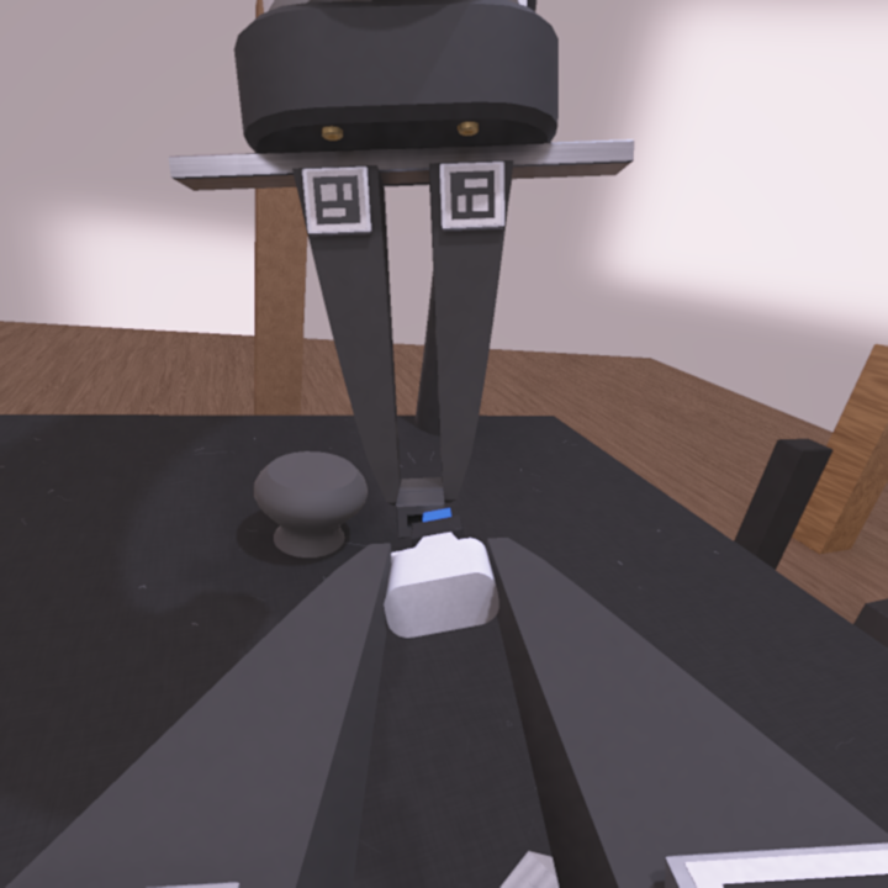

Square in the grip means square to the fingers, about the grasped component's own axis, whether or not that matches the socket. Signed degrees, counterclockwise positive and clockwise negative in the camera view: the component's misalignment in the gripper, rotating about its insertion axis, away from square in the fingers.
8°

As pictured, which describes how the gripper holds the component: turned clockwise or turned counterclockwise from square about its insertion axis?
It's held turned counterclockwise from square.

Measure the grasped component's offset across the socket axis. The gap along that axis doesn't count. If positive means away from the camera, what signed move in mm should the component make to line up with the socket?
+1.7 mm

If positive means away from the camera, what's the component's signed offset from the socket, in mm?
-1.7 mm

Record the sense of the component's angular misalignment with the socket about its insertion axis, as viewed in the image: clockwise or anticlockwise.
anticlockwise

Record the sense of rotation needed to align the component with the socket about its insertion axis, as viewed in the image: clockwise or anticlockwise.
clockwise

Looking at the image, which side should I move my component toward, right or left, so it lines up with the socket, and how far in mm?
Left, 4.8 mm

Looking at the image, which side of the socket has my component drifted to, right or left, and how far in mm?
Right, 4.8 mm
